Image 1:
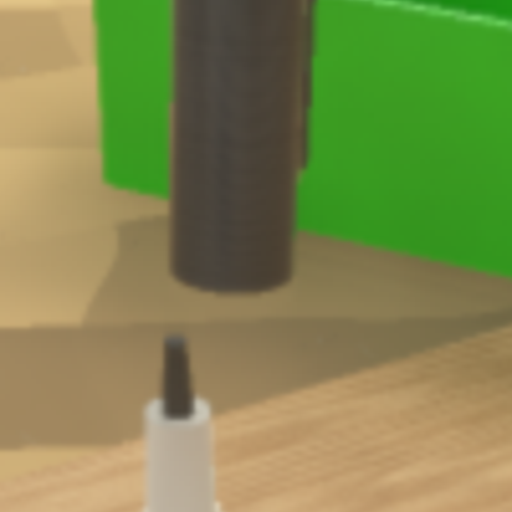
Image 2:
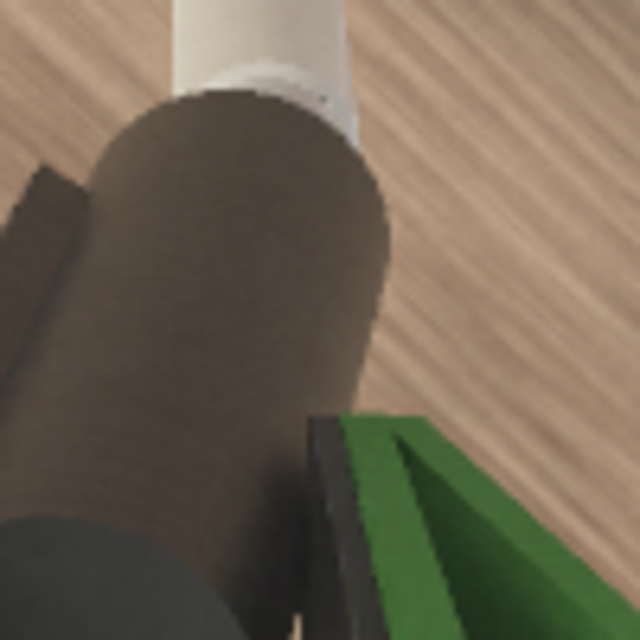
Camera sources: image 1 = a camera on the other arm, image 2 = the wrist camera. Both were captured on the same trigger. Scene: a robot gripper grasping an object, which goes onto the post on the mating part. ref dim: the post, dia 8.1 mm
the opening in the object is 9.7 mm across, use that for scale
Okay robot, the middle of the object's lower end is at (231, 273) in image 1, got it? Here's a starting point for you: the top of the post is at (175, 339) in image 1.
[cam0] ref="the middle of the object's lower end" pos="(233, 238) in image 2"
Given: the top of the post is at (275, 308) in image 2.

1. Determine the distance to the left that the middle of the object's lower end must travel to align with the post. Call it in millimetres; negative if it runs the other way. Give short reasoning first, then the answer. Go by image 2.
Leading end at (233, 238), post at (275, 308)
Gap along the axis ≈ 8.0 mm
Pushed straight on, it lands at (231, 182)
Its miss has a component of 37.4 px to the left
Scale that way ≈ 22.29 px/mm
Offset = 37.4 / 22.29 = 1.7 mm
Final answer: -1.7

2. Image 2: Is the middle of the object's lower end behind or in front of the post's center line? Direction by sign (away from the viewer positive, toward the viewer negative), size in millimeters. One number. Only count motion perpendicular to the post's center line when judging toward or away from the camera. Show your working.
Image 2: leading end at (233, 238), post at (275, 308)
Image 1: leading end at (231, 273), post at (175, 339)
Let g be the gap along the axis, d the offset away from image 2's camera, and s the offset to the right in image 2
s ≈ -1.7 mm
In image 2 it looks -3.1 mm out along the axis: 0.33 g + 0.94 d + 0.01 s = -3.1
In image 1 it looks 7.0 mm out along the axis: 0.88 g + 0.12 d - 0.46 s = 7.0
Solving: g = 7.9 mm, d = -6.1 mm
Final answer: -6.1

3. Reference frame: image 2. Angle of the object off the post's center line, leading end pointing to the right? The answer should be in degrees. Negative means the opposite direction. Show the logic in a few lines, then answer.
Leading end at (233, 238)
30 mm back along its center line: (142, 484)
If it were straight, that would be at (242, 494)
The difference has a component of 100.0 px to the left
At about 27.05 px/mm, that's 100.0 / 27.05 = 3.7 mm
Its rear end leans asin(3.7 / 30) = 7° that way, so its leading end points to the right
Final answer: 7
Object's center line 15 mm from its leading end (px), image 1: (235, 137)
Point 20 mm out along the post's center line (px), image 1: (169, 170)
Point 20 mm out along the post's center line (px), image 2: (284, 468)
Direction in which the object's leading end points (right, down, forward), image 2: [0.17, -0.35, 0.92]
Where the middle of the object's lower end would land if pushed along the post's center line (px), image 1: (232, 338)

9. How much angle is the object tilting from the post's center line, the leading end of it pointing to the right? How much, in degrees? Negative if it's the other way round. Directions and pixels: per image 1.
-3

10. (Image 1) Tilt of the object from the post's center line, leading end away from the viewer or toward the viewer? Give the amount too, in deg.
7° toward

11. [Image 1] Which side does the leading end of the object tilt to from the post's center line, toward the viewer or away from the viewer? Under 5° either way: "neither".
Toward

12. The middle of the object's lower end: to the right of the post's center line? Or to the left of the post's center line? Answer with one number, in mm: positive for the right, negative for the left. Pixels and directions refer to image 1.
6.3

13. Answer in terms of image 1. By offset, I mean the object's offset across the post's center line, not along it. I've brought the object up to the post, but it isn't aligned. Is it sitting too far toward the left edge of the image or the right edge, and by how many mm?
The right edge, 6.3 mm
